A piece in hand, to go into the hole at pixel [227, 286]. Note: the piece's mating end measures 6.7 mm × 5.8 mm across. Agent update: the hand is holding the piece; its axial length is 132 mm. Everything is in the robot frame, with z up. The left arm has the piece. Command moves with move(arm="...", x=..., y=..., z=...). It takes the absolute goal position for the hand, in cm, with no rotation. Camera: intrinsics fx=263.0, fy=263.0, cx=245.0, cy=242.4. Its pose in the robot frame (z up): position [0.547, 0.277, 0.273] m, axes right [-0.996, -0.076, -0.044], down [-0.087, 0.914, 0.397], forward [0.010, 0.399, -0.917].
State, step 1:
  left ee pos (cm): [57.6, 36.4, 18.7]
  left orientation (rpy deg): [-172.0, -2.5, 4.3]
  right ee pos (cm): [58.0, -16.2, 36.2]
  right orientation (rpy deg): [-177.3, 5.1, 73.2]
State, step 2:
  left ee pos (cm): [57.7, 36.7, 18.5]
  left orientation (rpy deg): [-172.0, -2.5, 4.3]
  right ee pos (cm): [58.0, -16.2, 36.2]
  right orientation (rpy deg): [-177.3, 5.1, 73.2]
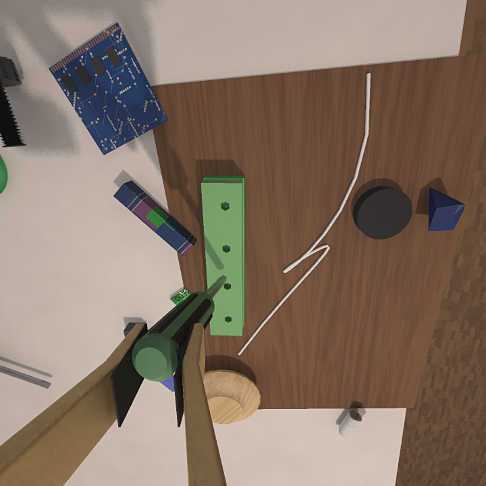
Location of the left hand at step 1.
[57.6, 36.4, 18.7]
